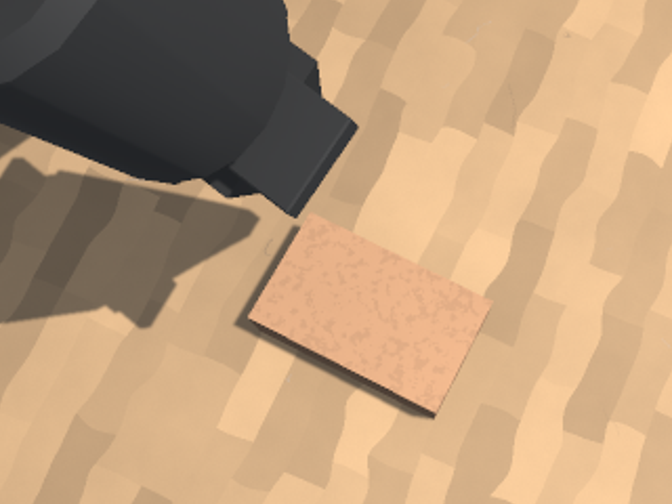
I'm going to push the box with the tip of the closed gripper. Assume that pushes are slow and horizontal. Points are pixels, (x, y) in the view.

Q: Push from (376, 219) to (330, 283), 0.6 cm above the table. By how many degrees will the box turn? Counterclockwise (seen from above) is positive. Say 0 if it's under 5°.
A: 33
